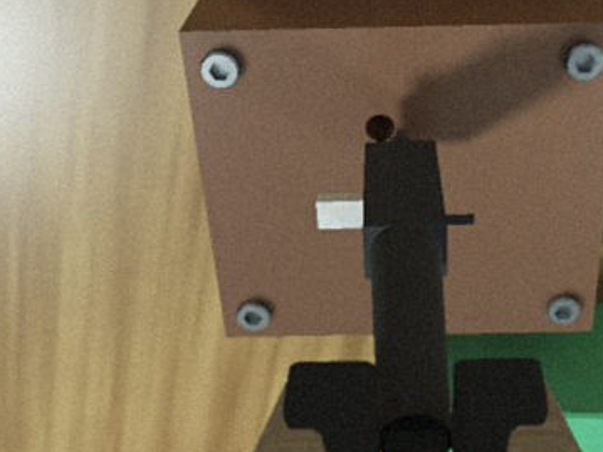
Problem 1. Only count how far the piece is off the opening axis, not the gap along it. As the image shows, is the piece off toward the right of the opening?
Yes
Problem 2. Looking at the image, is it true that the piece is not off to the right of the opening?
No
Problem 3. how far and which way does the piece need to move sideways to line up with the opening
2.9 mm left
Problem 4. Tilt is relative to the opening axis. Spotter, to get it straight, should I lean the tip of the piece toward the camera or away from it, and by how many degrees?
Toward the camera, 2°
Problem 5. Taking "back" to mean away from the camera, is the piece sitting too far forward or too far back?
too far back
